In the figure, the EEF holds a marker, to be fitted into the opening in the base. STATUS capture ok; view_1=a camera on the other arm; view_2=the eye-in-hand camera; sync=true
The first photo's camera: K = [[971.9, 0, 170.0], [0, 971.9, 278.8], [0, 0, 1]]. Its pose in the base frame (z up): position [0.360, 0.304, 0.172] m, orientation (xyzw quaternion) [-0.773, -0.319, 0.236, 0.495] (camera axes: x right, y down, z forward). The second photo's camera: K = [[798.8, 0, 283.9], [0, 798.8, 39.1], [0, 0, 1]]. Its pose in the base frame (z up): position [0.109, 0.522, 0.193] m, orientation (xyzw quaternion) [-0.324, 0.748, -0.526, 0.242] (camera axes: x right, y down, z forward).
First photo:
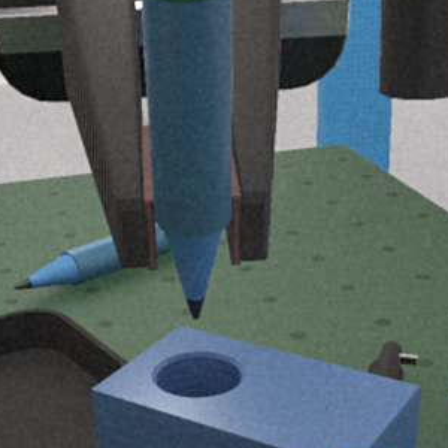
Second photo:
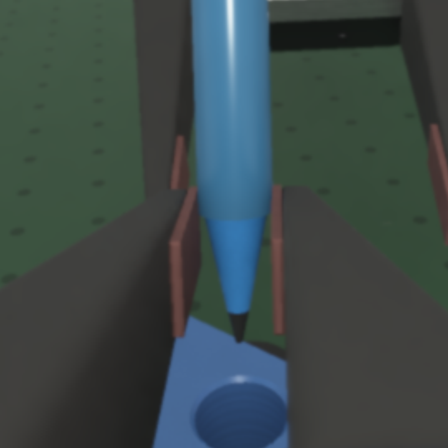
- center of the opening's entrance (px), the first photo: (198, 373)
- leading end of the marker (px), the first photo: (195, 317)
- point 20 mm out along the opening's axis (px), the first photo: (195, 294)
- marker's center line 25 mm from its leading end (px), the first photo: (193, 227)
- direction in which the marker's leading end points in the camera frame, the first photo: [0.04, 0.77, 0.64]
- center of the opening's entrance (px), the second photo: (240, 412)
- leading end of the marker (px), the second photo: (239, 341)
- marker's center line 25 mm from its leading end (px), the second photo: (236, 224)
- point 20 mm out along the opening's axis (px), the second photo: (237, 335)
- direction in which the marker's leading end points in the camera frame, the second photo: [0.02, 1.00, 0.05]
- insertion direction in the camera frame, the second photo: [0.02, 0.94, 0.33]
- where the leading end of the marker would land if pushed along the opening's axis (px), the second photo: (242, 401)
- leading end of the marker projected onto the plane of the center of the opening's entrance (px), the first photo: (198, 380)

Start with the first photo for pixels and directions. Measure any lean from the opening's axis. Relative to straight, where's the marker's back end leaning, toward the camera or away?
It's leaning toward the camera.

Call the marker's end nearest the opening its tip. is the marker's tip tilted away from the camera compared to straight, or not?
yes

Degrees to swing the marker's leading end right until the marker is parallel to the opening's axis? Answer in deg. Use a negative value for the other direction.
1

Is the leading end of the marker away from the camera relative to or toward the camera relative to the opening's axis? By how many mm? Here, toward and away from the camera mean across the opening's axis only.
3.1 mm toward

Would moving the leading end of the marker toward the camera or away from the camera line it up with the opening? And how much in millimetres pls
3.1 mm away

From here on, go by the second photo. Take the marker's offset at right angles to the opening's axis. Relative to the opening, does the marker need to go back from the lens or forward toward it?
Forward toward the lens, 3.1 mm.

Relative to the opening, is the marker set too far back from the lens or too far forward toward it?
Too far back from the lens, 3.1 mm.

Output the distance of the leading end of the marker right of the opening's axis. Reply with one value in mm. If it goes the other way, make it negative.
0.4
